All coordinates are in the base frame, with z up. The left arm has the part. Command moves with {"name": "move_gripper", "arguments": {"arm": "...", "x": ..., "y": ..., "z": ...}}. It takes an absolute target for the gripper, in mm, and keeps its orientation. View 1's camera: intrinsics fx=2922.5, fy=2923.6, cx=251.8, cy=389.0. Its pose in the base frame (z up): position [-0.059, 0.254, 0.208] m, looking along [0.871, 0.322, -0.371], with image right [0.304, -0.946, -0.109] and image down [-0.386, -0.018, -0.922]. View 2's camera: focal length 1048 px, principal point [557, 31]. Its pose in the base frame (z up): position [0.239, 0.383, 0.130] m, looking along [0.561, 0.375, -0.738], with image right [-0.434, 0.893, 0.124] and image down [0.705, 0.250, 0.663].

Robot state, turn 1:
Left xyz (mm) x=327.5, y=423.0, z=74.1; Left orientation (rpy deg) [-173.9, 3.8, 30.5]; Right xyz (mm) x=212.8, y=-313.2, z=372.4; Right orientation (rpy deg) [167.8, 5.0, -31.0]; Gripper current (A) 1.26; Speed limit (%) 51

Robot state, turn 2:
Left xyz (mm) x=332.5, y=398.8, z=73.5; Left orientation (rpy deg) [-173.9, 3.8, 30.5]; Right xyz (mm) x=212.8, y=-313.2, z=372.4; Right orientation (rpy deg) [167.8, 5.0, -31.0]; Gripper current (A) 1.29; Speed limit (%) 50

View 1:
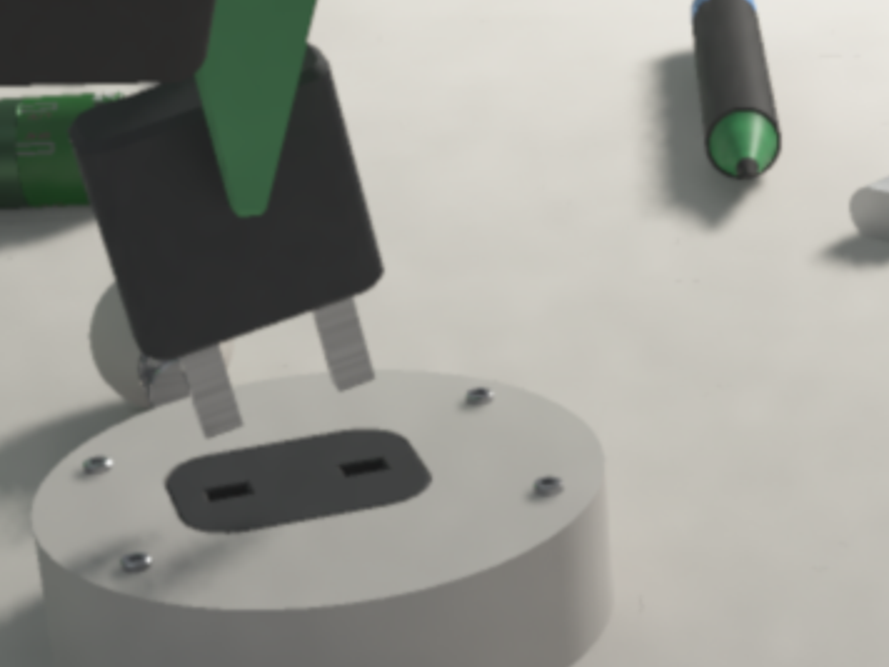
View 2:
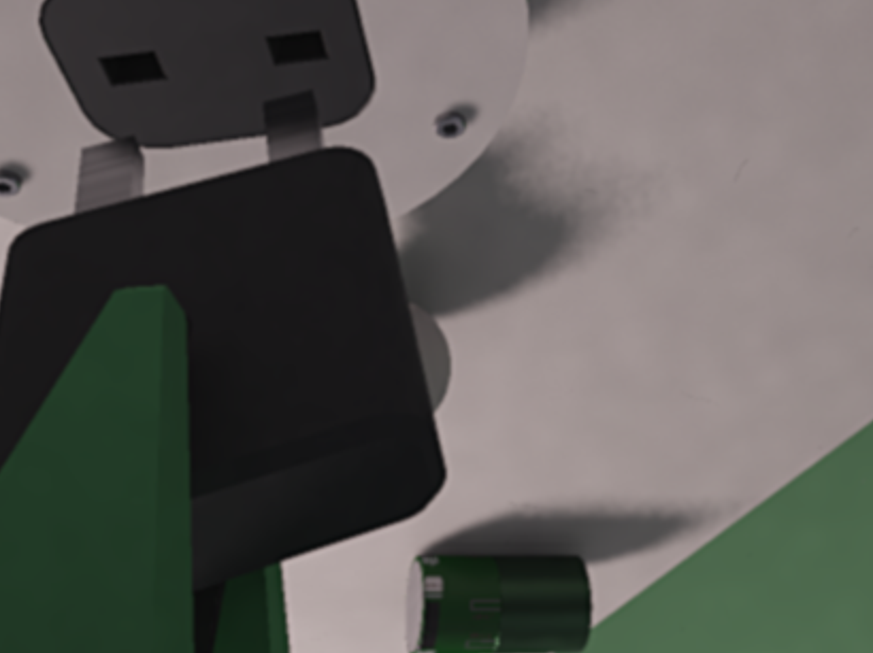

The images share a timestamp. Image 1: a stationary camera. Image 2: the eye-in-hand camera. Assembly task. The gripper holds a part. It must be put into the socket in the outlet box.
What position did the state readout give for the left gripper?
x=332.5, y=398.8, z=73.5

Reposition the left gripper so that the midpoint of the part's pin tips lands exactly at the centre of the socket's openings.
{"name": "move_gripper", "arguments": {"arm": "left", "x": 332.3, "y": 398.8, "z": 60.8}}

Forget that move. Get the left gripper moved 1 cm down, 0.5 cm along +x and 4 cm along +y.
{"name": "move_gripper", "arguments": {"arm": "left", "x": 337.5, "y": 438.8, "z": 63.5}}

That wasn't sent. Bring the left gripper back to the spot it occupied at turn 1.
{"name": "move_gripper", "arguments": {"arm": "left", "x": 327.5, "y": 423.0, "z": 74.1}}
